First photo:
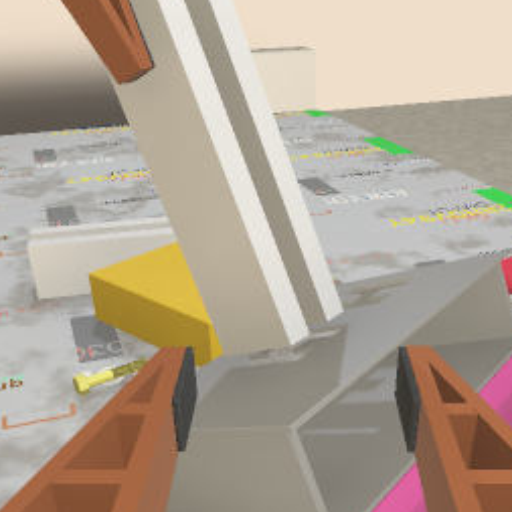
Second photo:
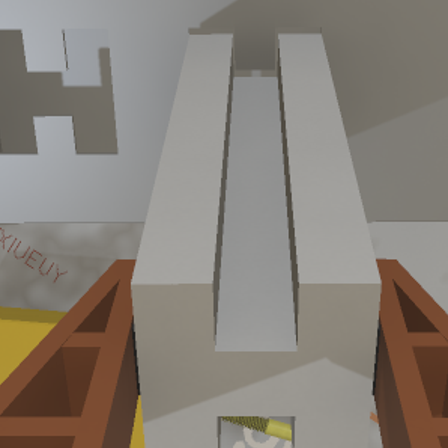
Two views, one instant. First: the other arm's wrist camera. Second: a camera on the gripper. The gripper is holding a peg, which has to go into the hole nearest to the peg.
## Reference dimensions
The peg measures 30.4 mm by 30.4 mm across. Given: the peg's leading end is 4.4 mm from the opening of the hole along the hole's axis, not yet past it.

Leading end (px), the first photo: [284, 334]
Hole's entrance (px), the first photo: [289, 345]
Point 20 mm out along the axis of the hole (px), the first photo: [269, 291]
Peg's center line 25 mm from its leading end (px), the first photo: [257, 264]
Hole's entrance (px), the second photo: [255, 92]
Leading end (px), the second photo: [255, 98]
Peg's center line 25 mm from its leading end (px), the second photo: [255, 136]
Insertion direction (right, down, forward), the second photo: [0.01, -0.50, 0.86]
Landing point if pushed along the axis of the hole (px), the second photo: [255, 92]
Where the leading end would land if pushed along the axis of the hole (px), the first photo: [289, 345]

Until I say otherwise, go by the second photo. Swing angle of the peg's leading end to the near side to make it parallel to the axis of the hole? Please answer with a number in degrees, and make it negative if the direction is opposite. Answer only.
-2

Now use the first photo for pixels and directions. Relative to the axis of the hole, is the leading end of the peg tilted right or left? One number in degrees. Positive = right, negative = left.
1
